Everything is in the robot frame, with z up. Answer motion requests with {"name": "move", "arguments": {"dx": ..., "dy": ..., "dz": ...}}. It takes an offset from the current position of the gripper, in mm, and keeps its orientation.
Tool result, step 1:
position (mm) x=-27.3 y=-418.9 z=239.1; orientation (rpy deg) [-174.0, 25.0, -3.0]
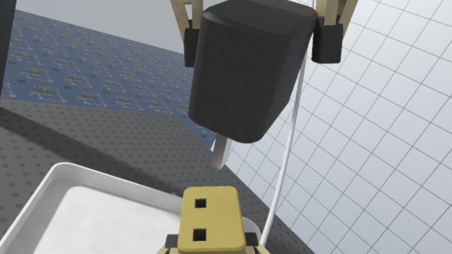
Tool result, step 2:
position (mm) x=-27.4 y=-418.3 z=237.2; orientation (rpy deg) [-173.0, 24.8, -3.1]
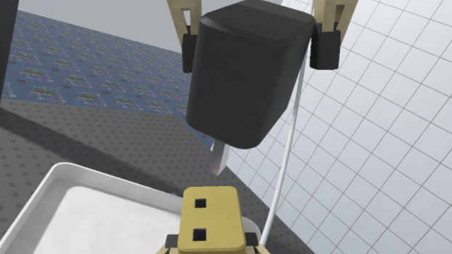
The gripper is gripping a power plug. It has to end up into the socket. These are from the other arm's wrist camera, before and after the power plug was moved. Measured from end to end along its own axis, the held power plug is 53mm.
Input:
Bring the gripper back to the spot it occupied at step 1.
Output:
{"name": "move", "arguments": {"dx": 0.1, "dy": -0.6, "dz": 1.9}}
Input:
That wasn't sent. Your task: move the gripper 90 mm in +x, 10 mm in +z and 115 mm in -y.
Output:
{"name": "move", "arguments": {"dx": 90.0, "dy": -115.0, "dz": 10.0}}
